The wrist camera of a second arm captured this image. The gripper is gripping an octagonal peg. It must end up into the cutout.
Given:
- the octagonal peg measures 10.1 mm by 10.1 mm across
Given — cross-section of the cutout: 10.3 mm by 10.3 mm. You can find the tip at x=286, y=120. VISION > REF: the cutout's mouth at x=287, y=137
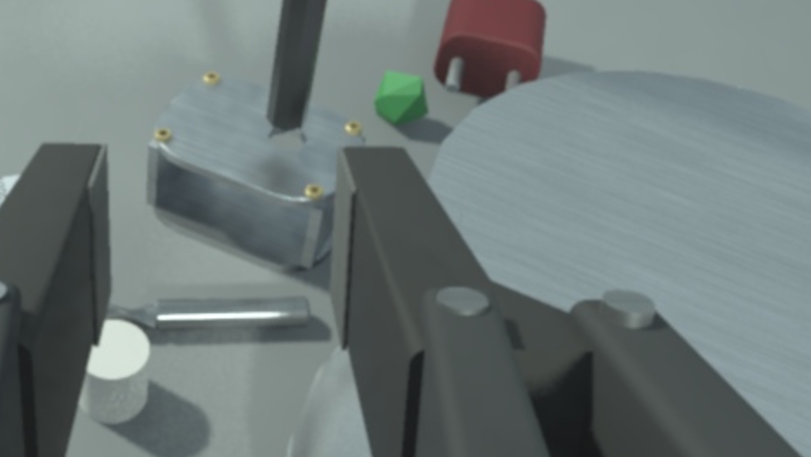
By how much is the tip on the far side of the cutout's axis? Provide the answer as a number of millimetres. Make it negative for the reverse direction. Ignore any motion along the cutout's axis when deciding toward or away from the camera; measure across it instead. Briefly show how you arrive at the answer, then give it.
Tip at x=286, y=120, cutout at x=287, y=137
Gap along the axis ≈ 9.0 mm
Pushed straight in, it lands at x=282, y=145
Its miss has a component of 8.5 px toward the camera
Scale that way ≈ 2.33 px/mm
Offset = 8.5 / 2.33 = 3.6 mm
Answer: -3.6
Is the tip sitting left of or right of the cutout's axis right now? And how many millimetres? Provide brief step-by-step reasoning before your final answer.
Tip at x=286, y=120, cutout at x=287, y=137
Gap along the axis ≈ 9.0 mm
Pushed straight in, it lands at x=282, y=145
Its miss has a component of 4.3 px left
Scale that way ≈ 3.65 px/mm
Offset = 4.3 / 3.65 = 1.2 mm
Answer: 1.2 mm left
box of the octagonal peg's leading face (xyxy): [269, 109, 303, 131]
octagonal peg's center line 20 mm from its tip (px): x=295, y=59
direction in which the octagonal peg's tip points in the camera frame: [-0.06, 0.75, 0.65]
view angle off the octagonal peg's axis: 51°
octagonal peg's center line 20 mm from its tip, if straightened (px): x=295, y=59
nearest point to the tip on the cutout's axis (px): x=291, y=112
